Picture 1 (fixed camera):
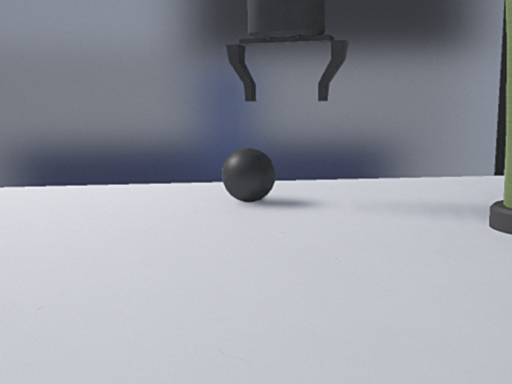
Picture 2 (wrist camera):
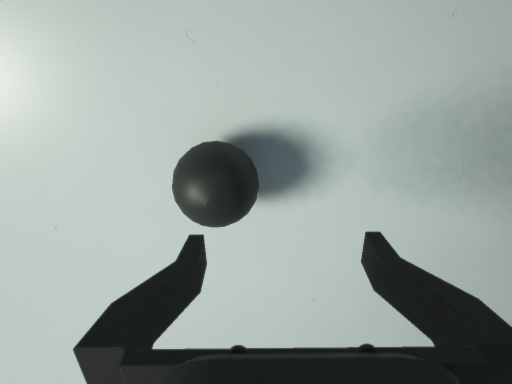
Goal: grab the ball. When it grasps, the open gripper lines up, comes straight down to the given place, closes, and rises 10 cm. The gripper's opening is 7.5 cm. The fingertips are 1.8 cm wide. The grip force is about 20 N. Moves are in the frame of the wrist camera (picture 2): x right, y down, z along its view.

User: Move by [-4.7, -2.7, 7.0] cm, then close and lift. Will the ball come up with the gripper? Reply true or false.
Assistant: true
